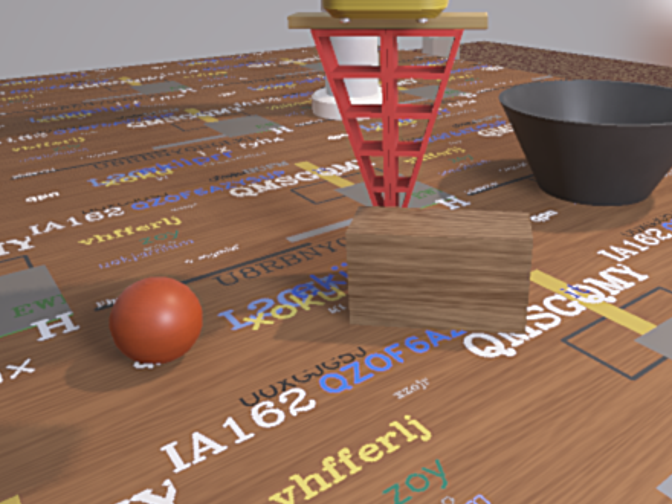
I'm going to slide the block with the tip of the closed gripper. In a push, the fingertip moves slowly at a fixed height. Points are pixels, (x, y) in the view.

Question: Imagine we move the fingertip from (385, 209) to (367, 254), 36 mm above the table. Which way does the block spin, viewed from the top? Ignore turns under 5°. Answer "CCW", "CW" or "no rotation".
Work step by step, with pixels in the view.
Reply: In the view, it goes mostly down.
The center of mass is at (439, 268). Projected to the push's height, it's at (440, 245).
The push's line passes left of the center of mass.
Pushing down, left of the center of mass, turns it counterclockwise.
Answer: CCW
